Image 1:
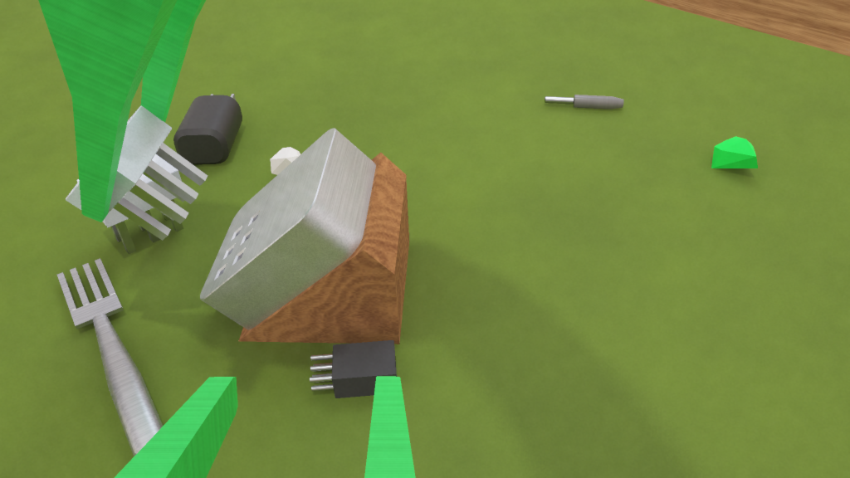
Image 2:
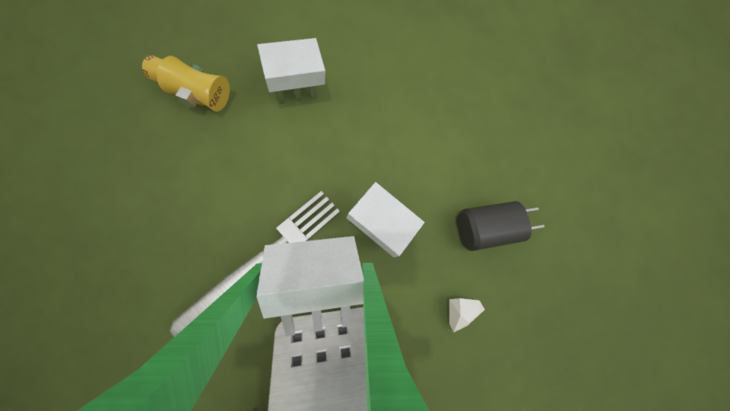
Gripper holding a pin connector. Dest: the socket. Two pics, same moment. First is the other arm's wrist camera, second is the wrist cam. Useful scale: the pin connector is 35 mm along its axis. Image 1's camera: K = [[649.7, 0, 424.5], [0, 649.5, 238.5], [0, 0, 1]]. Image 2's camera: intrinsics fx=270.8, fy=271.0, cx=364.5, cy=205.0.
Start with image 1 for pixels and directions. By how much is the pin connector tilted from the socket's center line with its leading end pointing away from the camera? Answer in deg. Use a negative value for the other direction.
0

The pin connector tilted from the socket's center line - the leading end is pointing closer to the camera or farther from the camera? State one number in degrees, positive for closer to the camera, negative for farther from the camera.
0

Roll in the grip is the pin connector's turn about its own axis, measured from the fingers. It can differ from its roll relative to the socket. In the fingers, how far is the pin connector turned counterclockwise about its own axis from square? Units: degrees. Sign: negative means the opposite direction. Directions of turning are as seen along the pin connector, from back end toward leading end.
9
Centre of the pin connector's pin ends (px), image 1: [185, 207]
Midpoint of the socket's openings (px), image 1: [237, 244]
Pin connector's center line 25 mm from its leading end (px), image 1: [128, 166]
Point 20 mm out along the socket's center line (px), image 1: [195, 214]
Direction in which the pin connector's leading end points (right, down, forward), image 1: [0.69, 0.57, 0.45]
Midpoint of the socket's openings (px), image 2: [320, 344]
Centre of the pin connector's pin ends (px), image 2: [317, 315]
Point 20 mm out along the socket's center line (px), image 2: [318, 321]
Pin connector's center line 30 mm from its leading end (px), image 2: [312, 270]
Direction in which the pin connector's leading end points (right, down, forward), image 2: [-0.03, 0.82, 0.57]
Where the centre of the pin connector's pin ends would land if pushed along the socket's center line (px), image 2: [320, 344]
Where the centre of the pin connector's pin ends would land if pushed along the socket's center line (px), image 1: [237, 244]
